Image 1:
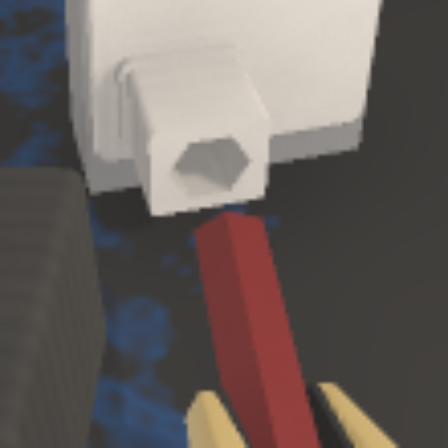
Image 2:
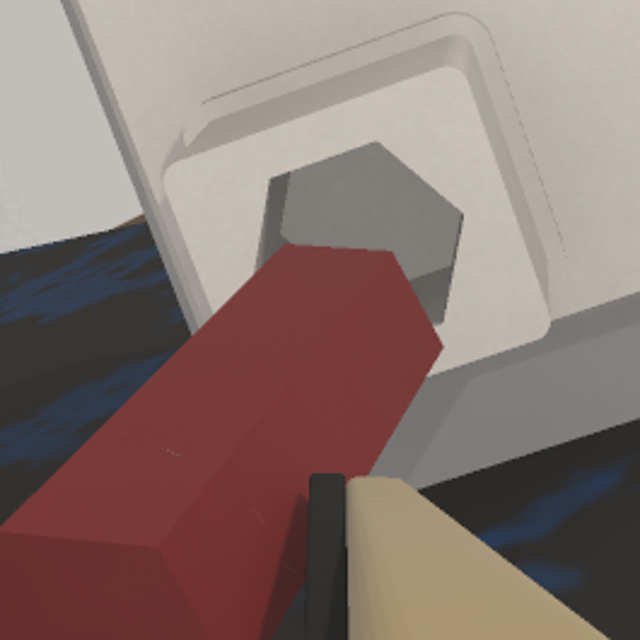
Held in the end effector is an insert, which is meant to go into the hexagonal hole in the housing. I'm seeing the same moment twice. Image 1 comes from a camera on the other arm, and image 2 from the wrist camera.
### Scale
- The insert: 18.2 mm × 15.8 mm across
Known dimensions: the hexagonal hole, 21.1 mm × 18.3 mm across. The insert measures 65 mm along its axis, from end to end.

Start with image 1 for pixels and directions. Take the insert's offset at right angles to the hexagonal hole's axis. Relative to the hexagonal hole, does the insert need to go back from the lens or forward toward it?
Forward toward the lens, 2.1 mm.
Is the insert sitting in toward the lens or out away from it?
out
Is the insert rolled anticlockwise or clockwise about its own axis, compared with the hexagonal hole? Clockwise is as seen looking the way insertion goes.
Clockwise
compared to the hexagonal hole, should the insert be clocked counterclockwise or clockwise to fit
counterclockwise
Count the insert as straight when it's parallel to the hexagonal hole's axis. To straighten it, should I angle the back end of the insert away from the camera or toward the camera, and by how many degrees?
Away from the camera, 3 degrees
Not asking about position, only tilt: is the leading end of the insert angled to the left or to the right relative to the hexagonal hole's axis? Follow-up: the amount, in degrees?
Right, 8°
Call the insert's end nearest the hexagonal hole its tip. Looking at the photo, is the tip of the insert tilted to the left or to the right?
To the right.
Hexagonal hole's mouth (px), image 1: [209, 168]
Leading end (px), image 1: [230, 238]
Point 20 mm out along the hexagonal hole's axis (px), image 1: [233, 225]
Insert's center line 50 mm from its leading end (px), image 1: [269, 416]
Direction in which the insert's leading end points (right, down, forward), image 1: [-0.19, -0.54, 0.82]
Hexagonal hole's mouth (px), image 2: [357, 251]
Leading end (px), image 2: [336, 338]
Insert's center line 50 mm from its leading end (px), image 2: [159, 568]
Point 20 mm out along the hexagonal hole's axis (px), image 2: [339, 302]
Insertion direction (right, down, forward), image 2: [0.09, -0.26, 0.96]
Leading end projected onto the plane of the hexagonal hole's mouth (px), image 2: [355, 280]
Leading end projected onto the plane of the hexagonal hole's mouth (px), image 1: [205, 176]
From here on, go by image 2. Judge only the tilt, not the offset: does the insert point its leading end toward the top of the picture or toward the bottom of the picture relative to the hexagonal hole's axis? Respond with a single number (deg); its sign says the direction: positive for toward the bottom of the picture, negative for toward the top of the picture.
-2
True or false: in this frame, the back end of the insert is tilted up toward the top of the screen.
False
